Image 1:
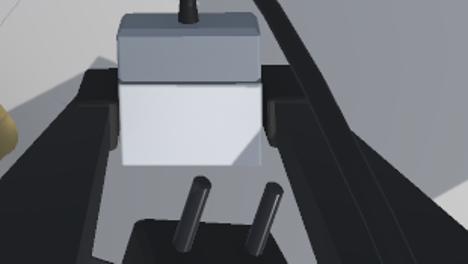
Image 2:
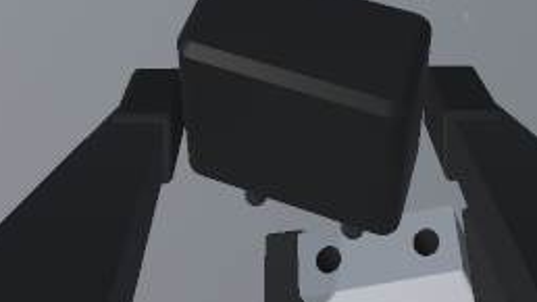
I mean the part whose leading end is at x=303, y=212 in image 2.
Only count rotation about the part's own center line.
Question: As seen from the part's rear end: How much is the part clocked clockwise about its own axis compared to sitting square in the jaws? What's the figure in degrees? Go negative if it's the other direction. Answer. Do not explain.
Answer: 20
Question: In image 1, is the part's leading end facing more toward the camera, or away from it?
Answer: toward
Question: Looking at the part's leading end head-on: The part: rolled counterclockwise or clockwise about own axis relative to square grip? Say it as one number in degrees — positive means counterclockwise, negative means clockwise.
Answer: 20
